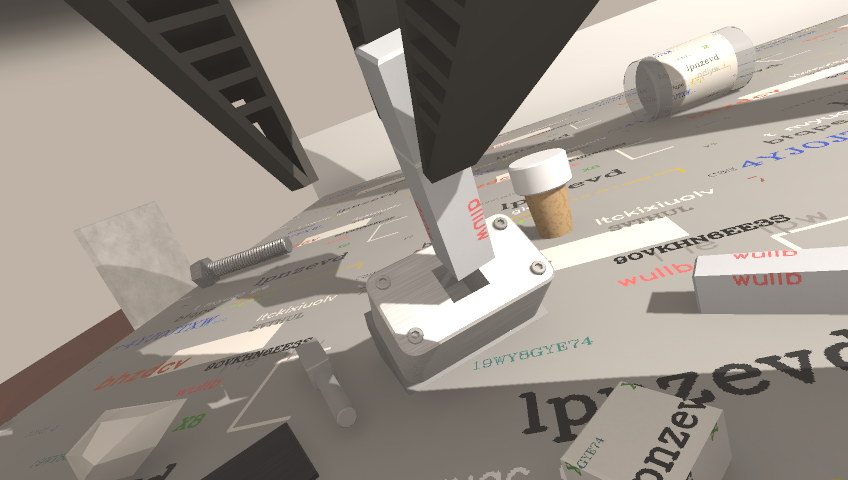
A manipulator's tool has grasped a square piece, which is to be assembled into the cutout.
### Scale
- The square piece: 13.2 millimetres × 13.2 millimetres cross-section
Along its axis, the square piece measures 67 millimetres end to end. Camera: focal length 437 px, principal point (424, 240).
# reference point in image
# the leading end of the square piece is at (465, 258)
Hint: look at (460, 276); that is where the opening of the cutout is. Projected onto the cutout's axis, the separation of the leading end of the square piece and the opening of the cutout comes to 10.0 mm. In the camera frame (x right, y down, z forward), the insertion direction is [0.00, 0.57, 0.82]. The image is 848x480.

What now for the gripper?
Swing the square piece's back end 18.0° right and 8.1° closer to the camera, pivoting on its leading end. Move the square piece 0.9 mm left and 0.7 mm closer to the camera. Then guide it straight in.
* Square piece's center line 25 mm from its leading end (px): (445, 197)
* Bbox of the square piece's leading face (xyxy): [440, 239, 492, 279]
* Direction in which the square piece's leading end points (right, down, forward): [0.29, 0.69, 0.67]
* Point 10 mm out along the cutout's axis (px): (462, 260)
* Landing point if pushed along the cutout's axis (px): (463, 275)
